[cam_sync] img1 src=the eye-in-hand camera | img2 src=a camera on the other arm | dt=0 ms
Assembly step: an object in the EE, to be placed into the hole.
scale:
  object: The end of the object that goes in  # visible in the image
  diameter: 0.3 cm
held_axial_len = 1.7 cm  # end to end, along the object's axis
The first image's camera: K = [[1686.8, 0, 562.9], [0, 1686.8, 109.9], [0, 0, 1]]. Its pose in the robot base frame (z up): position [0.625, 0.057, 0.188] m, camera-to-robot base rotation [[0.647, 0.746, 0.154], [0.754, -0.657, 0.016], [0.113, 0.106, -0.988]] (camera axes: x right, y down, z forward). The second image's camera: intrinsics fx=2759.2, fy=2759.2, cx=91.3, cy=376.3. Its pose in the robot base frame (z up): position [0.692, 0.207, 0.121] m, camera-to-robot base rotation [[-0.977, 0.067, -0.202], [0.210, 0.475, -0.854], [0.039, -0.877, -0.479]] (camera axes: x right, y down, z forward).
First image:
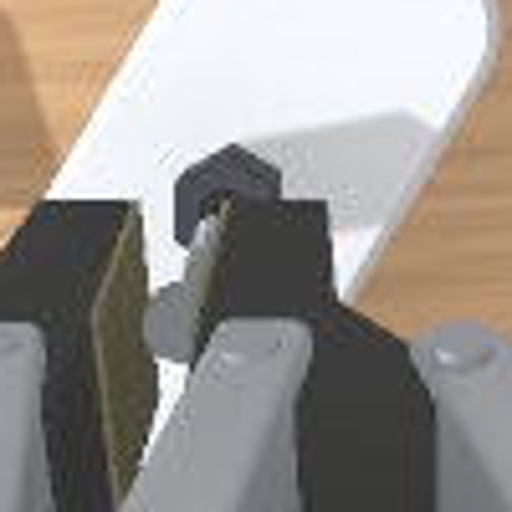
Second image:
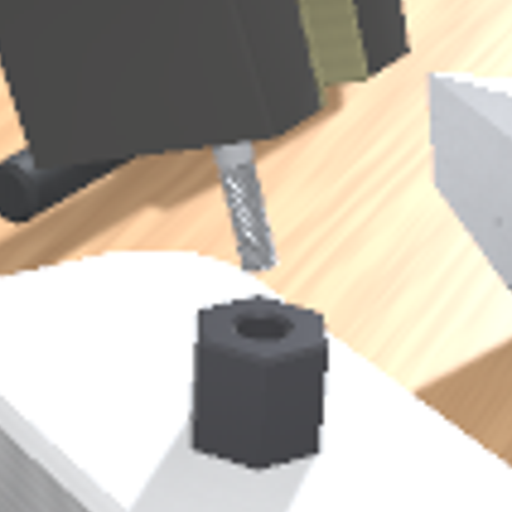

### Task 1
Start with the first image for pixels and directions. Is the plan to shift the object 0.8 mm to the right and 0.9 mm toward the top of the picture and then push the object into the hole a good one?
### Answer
No. Swing the object's rear end 4° to the right and 20° toward the top of the picture, pivoting on its leading end. Then make that move, and slide it straight in.
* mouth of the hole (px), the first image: x=225, y=213
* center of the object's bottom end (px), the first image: x=212, y=230
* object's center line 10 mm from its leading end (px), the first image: x=196, y=288
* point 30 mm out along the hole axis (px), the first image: x=192, y=276
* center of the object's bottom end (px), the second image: x=260, y=268
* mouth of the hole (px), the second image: x=262, y=325
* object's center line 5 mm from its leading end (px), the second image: x=245, y=205
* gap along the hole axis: 4.3 mm
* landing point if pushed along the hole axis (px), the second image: x=256, y=318
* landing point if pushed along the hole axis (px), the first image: x=216, y=222

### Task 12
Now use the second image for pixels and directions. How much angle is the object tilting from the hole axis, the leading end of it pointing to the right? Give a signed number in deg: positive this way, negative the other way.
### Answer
17
